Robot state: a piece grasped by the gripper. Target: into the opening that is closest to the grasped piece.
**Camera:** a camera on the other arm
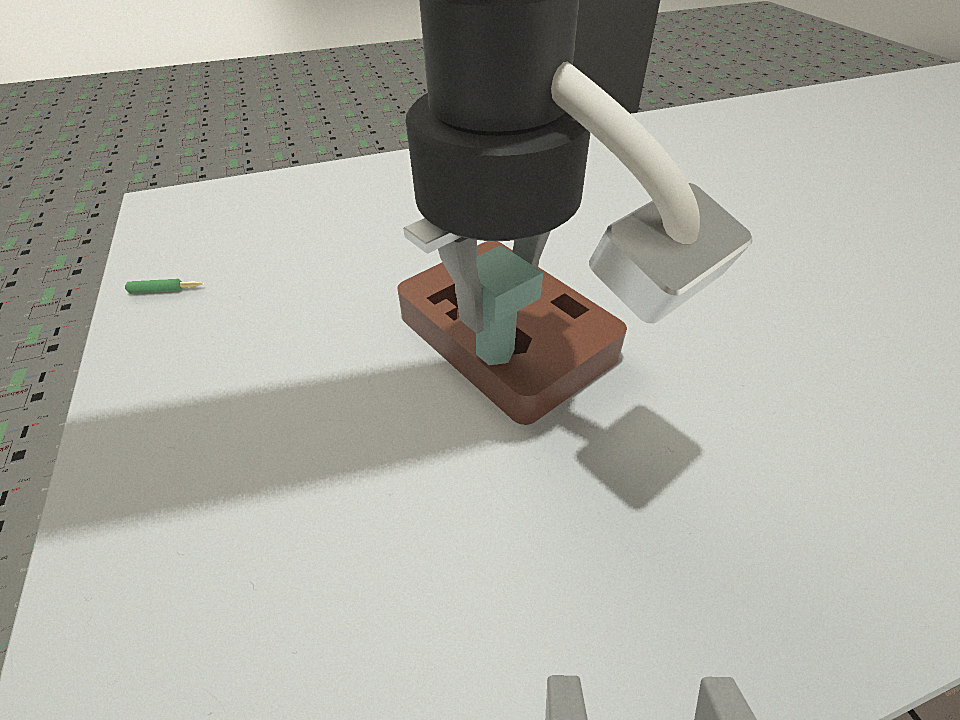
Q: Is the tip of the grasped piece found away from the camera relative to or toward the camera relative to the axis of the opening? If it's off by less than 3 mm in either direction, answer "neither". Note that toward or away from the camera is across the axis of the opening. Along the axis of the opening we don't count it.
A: Toward

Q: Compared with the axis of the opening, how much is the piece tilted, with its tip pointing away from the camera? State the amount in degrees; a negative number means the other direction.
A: -1

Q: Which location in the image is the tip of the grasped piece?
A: (495, 352)

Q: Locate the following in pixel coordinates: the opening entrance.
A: (511, 341)

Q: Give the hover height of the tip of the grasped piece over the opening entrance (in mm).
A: 2 mm

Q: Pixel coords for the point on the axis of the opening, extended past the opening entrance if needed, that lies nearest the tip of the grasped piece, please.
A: (511, 339)

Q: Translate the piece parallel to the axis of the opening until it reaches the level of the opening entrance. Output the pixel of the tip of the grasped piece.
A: (495, 354)

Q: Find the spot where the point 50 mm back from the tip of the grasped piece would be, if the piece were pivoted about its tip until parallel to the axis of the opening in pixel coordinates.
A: (496, 291)
